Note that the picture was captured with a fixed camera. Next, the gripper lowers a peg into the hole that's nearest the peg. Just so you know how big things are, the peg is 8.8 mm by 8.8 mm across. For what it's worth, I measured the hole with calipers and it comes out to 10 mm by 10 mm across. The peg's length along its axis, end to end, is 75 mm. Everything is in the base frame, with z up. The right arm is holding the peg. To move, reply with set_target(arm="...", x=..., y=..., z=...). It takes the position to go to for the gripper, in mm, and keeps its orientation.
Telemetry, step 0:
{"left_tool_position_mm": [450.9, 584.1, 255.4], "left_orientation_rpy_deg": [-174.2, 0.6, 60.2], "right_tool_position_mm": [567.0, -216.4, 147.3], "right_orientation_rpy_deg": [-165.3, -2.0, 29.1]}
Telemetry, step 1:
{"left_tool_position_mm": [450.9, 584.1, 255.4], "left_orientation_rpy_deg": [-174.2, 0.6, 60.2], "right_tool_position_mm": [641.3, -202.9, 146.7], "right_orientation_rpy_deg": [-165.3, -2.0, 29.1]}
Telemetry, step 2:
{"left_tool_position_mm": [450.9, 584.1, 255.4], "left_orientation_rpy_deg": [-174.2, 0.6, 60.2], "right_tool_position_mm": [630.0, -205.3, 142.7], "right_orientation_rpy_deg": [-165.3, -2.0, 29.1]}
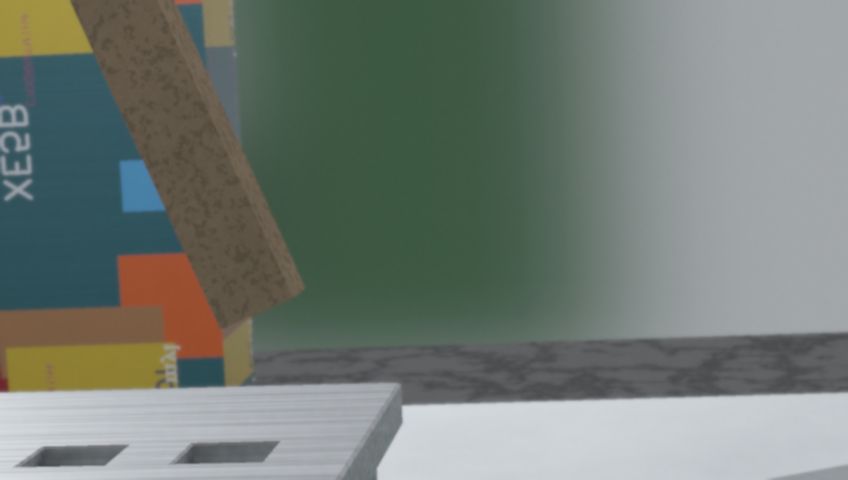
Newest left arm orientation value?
[-174.2, 0.6, 60.2]

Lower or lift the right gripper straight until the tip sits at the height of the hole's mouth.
set_target(arm="right", x=630.0, y=-205.3, z=126.6)

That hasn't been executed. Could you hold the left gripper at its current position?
set_target(arm="left", x=450.9, y=584.1, z=255.4)
